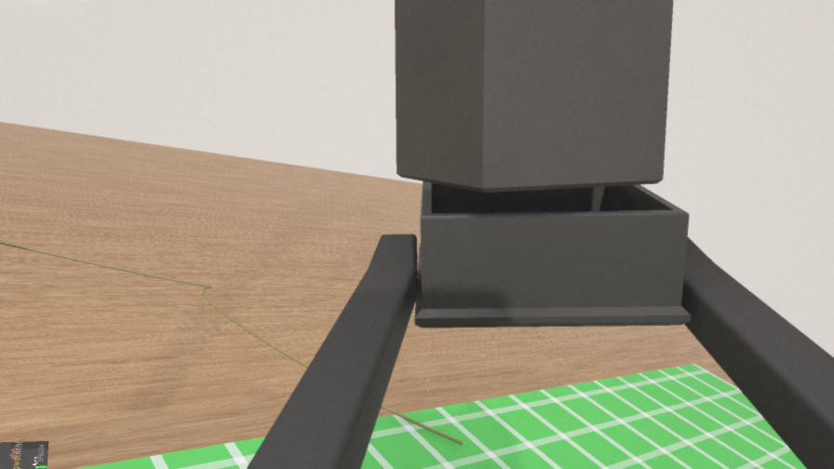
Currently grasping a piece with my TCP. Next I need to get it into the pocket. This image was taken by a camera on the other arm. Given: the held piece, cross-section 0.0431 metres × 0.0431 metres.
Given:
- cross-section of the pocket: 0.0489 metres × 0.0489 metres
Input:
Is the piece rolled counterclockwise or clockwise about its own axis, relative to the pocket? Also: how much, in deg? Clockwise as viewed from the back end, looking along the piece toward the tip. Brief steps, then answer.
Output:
Across its tip, its midline runs from [437, 183] to [593, 177]
Matched to the pocket, that would run from [428, 180] to [611, 180]
So it's rolled about 25° counterclockwise
Final answer: Counterclockwise, 25 degrees
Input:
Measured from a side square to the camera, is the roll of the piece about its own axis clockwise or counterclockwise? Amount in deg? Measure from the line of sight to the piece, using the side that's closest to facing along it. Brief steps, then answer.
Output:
Across its tip, its midline runs from [437, 183] to [593, 177]
Square to the camera, that would run from [429, 179] to [613, 181]
So it's rolled about 32° counterclockwise
Final answer: Counterclockwise, 32 degrees
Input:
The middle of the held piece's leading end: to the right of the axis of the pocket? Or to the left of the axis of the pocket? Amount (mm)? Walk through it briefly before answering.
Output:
Tip at [519, 180], pocket at [533, 189]
Gap along the axis ≈ 3.5 mm
Pushed straight in, it lands at [519, 195]
Its miss has a component of 14.1 px left
Scale that way ≈ 4.34 px/mm
Offset = 14.1 / 4.34 = 3.2 mm
Final answer: Left, 3.2 mm
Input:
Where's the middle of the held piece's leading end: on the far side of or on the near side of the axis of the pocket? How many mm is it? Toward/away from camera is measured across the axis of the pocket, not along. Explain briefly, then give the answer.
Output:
Tip at [519, 180], pocket at [533, 189]
Gap along the axis ≈ 3.5 mm
Pushed straight in, it lands at [519, 195]
Its miss has a component of 6.5 px to the near side
Scale that way ≈ 0.83 px/mm
Offset = 6.5 / 0.83 = 7.8 mm
Final answer: Near side, 7.8 mm
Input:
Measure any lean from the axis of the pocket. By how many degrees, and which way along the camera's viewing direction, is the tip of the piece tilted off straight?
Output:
5° toward the camera
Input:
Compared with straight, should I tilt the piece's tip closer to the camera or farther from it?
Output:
Farther from the camera.
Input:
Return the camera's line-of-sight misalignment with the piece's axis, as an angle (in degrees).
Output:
85 degrees
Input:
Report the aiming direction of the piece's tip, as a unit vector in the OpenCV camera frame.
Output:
[0.01, 0.99, 0.17]
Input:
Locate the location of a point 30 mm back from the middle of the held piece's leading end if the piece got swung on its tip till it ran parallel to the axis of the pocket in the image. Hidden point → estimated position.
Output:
[522, 42]
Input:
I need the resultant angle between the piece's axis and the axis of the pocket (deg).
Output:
5 degrees
